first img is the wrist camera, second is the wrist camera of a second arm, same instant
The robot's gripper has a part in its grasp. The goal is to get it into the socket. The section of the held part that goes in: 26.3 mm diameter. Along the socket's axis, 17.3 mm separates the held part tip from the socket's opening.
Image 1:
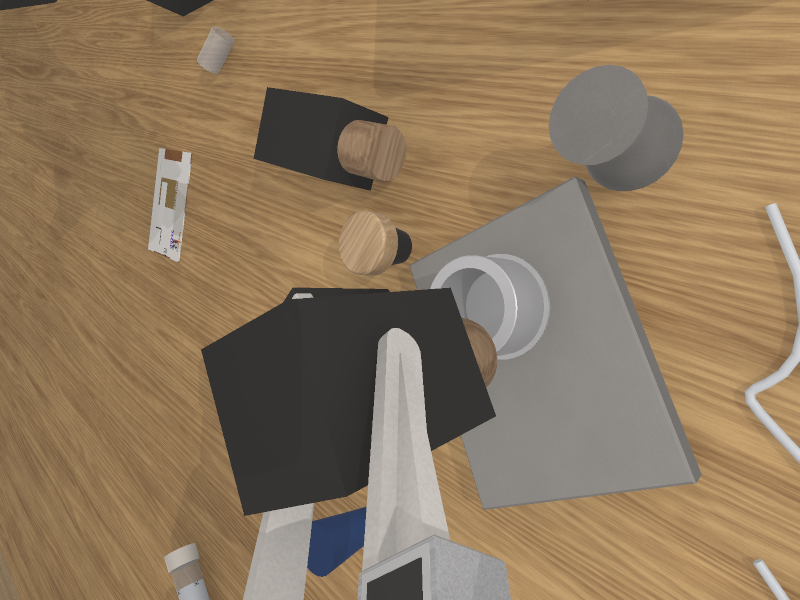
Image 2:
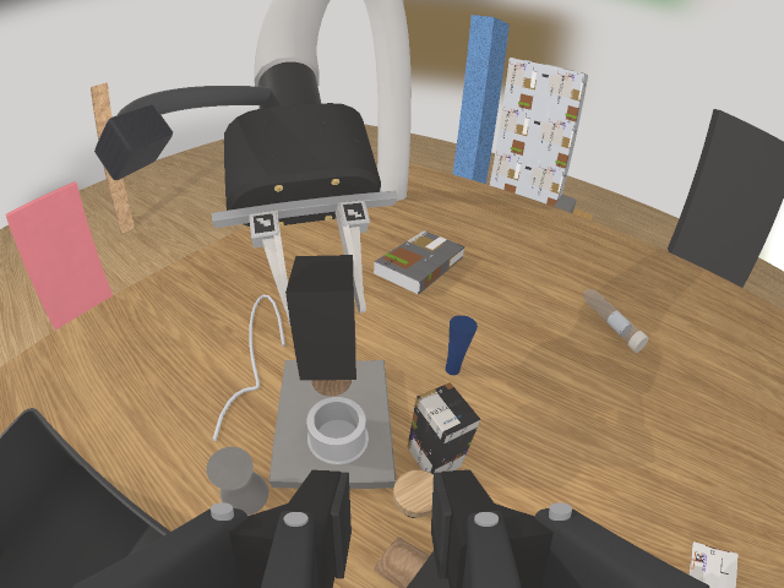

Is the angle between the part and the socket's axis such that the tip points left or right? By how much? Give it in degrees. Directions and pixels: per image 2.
1 degree right

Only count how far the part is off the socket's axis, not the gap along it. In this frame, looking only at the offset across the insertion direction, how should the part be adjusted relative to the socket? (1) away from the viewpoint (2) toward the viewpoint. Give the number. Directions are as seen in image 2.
2

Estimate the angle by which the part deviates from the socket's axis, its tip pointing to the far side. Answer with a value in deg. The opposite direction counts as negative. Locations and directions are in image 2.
-4

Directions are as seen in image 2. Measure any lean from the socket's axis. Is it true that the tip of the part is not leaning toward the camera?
No

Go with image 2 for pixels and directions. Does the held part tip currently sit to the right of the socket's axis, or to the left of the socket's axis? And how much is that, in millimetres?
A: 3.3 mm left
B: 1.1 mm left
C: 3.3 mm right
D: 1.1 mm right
B
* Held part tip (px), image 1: (463, 356)
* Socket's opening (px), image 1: (468, 307)
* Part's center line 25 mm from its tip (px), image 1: (422, 368)
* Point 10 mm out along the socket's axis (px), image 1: (454, 308)
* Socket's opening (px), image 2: (336, 419)
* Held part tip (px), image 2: (331, 382)
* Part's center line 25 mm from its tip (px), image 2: (328, 354)
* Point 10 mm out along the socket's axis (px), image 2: (335, 410)
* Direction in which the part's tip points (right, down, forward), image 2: [-0.03, 0.84, 0.54]
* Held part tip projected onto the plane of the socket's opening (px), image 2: (333, 398)
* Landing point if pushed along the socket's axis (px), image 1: (489, 351)

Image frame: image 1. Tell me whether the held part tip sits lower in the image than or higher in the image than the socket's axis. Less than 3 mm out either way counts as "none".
Lower
